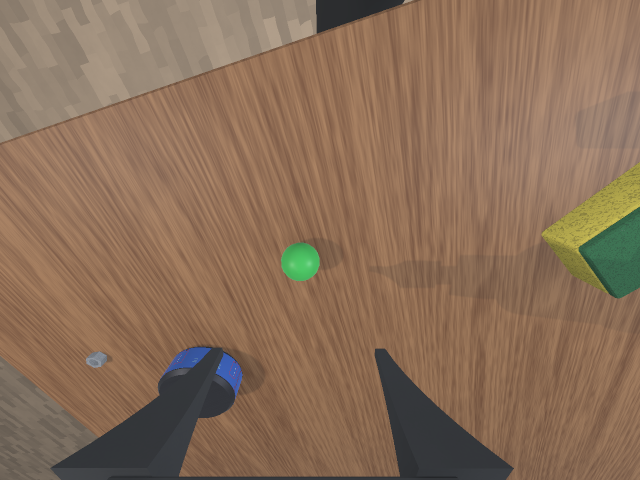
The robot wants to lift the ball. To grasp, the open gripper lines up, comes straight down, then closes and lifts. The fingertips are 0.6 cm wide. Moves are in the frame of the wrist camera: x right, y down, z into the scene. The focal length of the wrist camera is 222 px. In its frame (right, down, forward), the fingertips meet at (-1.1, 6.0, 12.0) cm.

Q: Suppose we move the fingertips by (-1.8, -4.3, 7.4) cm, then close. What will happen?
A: It's held firmly, and lifts cleanly.
